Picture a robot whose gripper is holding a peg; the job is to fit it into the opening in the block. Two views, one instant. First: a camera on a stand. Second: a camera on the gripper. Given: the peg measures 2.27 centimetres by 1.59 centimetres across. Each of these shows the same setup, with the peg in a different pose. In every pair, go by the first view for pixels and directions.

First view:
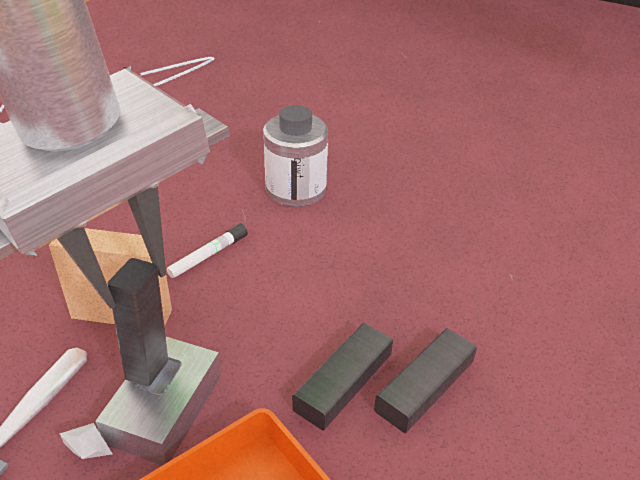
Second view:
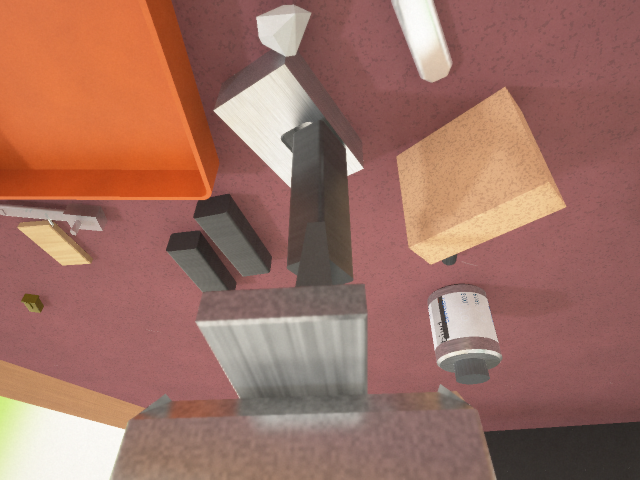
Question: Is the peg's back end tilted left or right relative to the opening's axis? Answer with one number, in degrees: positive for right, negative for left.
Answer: 2

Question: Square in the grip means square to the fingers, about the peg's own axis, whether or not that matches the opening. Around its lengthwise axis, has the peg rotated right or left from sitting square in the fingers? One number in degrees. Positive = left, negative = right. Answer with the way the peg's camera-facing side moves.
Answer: -29

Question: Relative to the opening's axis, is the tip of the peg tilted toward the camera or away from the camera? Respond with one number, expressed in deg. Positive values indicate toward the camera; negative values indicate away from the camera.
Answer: 3

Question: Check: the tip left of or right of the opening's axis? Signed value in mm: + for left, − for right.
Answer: 5.5

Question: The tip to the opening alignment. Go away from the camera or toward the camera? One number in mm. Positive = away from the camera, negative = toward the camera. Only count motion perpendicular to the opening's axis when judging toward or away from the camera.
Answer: -3.6
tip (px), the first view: (147, 368)
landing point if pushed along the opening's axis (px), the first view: (147, 371)

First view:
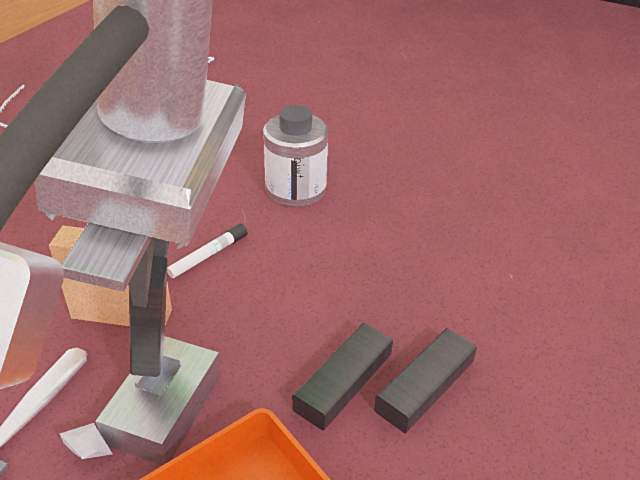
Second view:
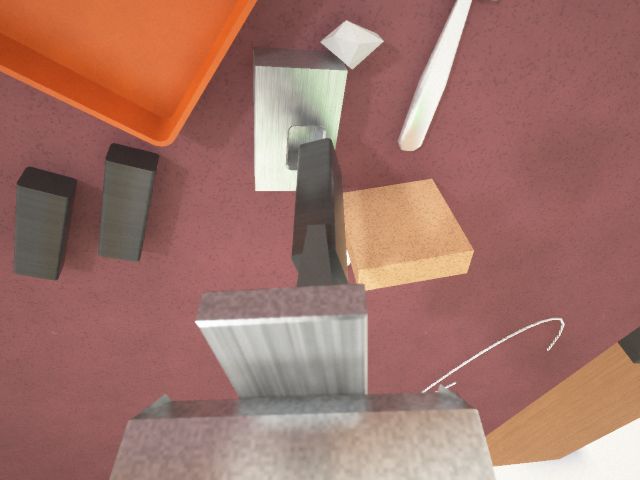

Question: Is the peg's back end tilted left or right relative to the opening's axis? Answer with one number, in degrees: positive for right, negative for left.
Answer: 8

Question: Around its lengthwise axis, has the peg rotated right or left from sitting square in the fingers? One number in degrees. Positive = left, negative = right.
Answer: -11

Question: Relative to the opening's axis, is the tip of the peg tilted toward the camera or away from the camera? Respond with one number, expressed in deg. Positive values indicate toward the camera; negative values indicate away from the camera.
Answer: -4

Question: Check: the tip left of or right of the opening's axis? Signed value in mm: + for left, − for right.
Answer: 4.3

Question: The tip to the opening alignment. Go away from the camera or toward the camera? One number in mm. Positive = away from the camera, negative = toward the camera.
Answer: -5.1
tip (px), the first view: (147, 359)
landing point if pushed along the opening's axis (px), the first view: (149, 368)

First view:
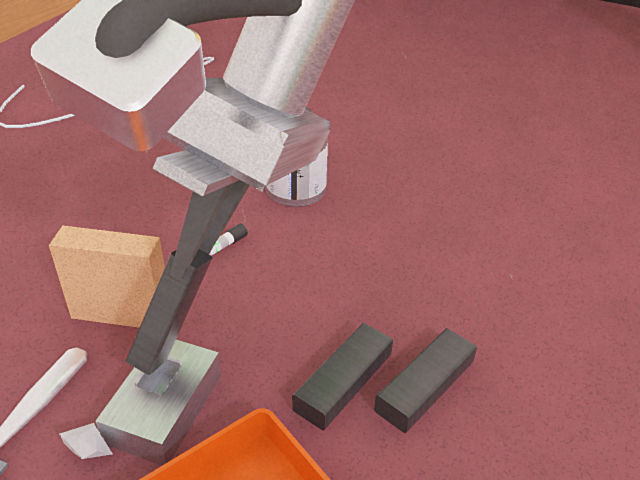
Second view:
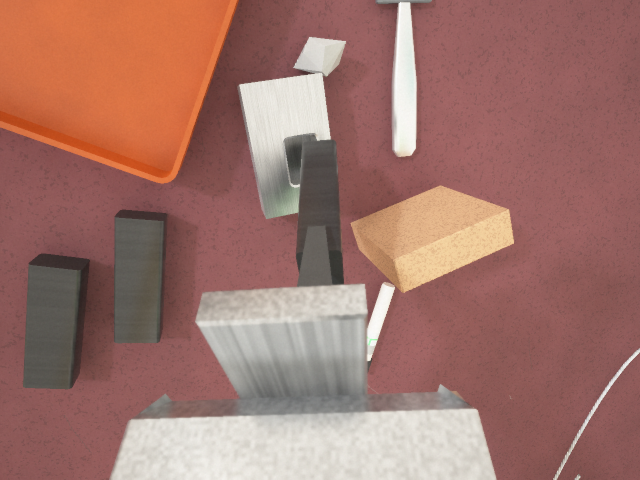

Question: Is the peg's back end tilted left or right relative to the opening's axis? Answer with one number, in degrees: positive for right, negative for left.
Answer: 29

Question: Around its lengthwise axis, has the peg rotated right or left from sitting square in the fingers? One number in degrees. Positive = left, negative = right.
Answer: 0

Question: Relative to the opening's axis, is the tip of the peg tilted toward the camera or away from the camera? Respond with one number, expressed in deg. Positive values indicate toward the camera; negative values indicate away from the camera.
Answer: 10

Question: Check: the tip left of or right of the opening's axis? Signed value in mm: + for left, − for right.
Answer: 4.8

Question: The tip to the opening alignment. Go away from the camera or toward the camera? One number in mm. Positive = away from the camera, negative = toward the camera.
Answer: -4.3
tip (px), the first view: (146, 360)
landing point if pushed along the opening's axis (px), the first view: (148, 370)

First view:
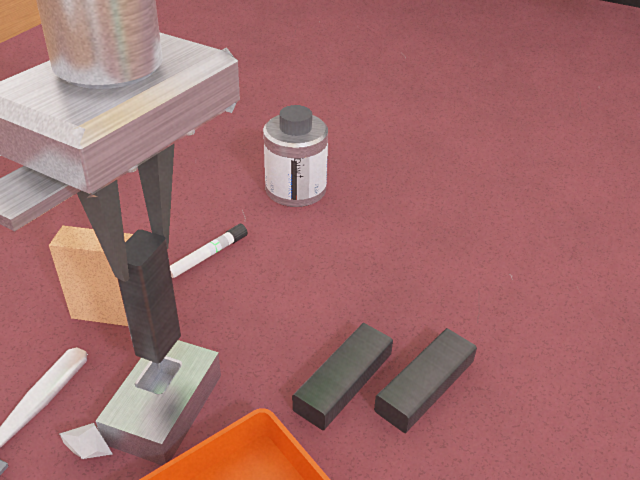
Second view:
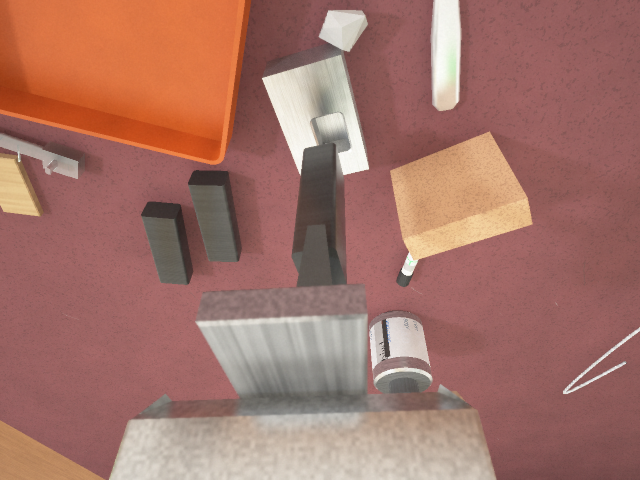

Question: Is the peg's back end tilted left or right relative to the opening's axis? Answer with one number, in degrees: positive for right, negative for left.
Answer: 0

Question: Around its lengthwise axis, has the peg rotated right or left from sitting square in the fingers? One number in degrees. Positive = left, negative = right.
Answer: -9

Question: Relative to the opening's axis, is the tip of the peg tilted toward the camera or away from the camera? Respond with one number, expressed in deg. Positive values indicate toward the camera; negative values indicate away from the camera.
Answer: -1

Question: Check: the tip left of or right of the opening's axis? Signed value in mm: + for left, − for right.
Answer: -2.8

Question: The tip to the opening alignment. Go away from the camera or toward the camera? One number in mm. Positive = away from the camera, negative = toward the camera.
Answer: 2.4
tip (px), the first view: (158, 344)
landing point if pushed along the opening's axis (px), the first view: (164, 375)

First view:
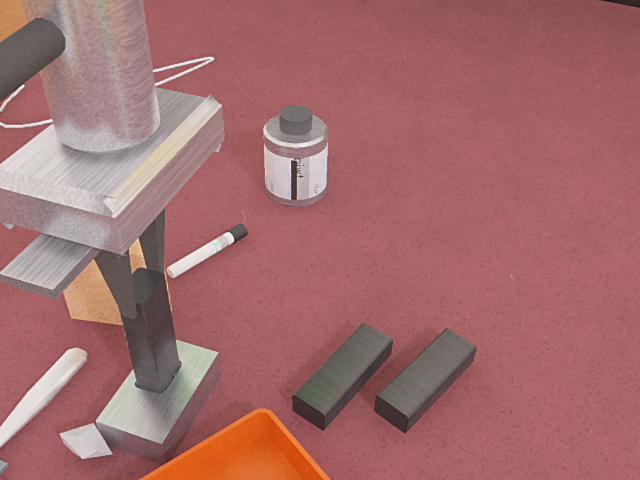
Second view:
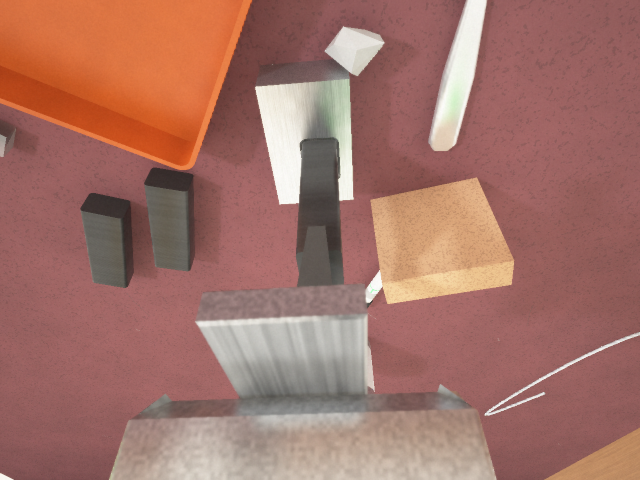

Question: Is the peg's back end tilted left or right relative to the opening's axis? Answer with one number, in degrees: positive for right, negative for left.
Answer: 0

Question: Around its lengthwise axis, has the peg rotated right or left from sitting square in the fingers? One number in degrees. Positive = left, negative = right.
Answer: 0

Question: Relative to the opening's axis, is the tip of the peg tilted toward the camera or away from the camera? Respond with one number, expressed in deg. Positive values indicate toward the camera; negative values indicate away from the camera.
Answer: 0

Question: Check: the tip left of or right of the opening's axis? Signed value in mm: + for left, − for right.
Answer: 0.0

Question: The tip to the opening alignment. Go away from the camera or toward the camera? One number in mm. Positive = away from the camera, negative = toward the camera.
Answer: 0.0
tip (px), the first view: (158, 373)
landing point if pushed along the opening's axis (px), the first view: (158, 373)
